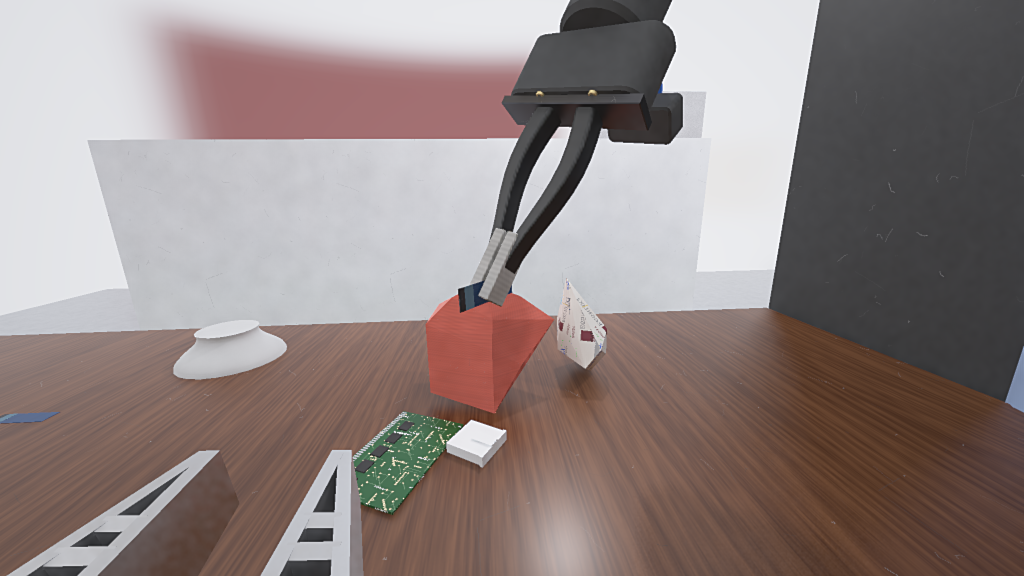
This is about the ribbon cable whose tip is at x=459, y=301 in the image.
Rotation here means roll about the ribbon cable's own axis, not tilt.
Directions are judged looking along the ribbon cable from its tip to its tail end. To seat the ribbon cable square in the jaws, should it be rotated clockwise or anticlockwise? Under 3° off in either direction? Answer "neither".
Clockwise

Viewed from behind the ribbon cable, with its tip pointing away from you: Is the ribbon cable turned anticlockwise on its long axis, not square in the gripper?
No

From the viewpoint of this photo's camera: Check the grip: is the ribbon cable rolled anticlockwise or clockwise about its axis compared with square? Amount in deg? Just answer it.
9° anticlockwise

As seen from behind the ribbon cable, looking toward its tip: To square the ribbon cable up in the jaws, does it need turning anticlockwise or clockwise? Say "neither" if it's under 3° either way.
Anticlockwise
